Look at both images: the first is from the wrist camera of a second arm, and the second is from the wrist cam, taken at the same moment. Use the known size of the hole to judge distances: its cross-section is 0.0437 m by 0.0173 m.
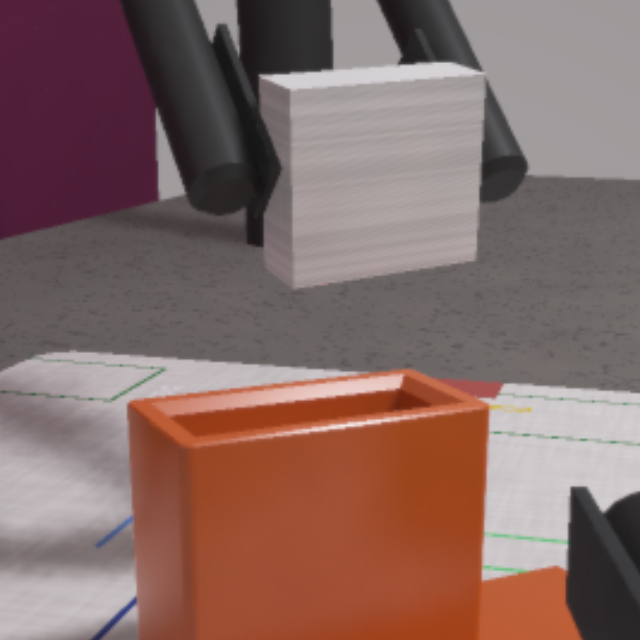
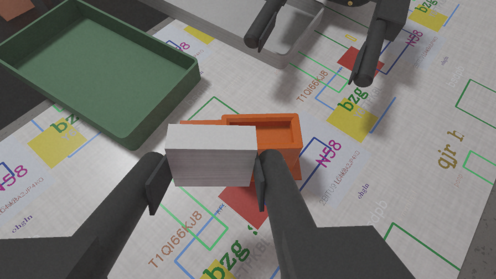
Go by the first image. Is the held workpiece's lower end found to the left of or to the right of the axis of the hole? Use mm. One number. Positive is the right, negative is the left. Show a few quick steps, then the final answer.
Bottom at (371, 263), hole at (309, 402)
Gap along the axis ≈ 15.7 mm
Pushed straight in, it lands at (370, 341)
Its miss has a component of 59.5 px to the right
Scale that way ≈ 5.43 px/mm
Offset = 59.5 / 5.43 = 11.0 mm
So: +11.0
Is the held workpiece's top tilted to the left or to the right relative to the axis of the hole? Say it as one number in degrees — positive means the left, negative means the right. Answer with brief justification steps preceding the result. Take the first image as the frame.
Bottom at (371, 263)
30 mm back along its center line: (373, 109)
If it were straight, that would be at (373, 106)
The difference has a component of 0.8 px to the left
At about 5.29 px/mm, that's 0.8 / 5.29 = 0.2 mm
Its top leans asin(0.2 / 30) = 0° that way
So: 0
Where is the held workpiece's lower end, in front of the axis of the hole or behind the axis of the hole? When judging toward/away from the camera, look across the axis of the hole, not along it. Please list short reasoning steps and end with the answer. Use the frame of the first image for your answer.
The first image: bottom at (371, 263), hole at (309, 402)
The second image: bottom at (213, 175), hole at (261, 130)
Let g be the gap along the axis, d the offset away from the first image's camera, and s the offset to the right in the first image
s ≈ 10.9 mm
In the first image it looks 27.5 mm out along the axis: 0.96 g + 0.26 d - 0.01 s = 27.5
In the second image it looks -28.7 mm out along the axis: 0.5 g - 0.83 d + 0.23 s = -28.7
Solving: g = 16.0 mm, d = 47.2 mm
So: behind
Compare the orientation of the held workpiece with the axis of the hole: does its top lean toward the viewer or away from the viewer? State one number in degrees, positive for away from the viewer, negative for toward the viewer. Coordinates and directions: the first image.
-10
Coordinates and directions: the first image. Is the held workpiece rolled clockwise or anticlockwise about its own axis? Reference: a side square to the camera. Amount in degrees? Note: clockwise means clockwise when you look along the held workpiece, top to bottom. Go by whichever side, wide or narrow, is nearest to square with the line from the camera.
28 degrees anticlockwise
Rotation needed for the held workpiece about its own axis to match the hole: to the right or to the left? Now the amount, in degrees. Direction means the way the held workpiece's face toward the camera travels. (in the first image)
0 degrees
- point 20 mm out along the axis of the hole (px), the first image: (309, 282)
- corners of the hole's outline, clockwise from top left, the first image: (166, 404), (399, 377), (449, 400), (203, 432)
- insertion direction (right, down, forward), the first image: [-0.02, 0.95, 0.32]
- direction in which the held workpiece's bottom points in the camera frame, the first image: [-0.02, 0.88, 0.47]
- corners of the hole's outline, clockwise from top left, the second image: (229, 120), (291, 119), (294, 141), (229, 142)
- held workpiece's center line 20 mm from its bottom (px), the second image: (212, 156)
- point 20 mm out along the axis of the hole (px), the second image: (263, 114)
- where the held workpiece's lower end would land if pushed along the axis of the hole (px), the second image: (215, 184)
